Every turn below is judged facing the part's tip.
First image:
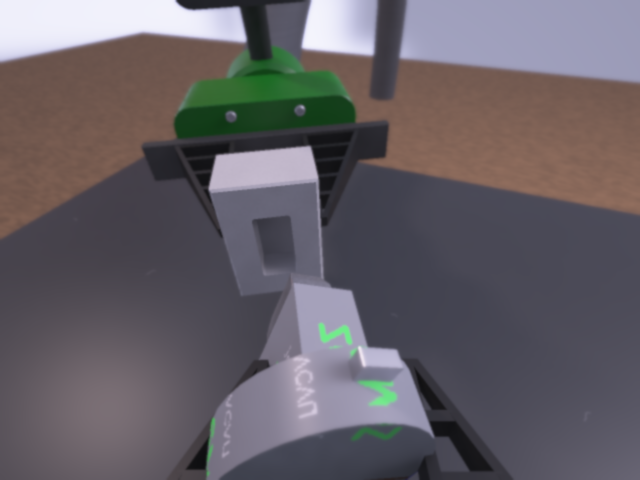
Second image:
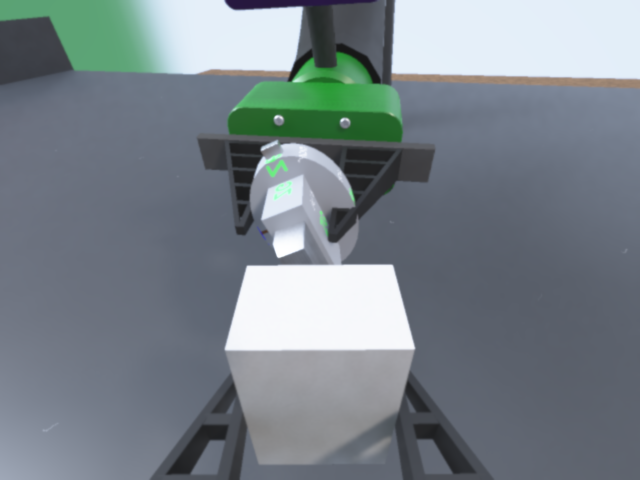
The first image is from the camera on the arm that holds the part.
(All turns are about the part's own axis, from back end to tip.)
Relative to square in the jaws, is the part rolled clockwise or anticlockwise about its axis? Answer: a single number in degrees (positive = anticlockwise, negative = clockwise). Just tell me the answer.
23.2
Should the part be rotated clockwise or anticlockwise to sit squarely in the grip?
Clockwise
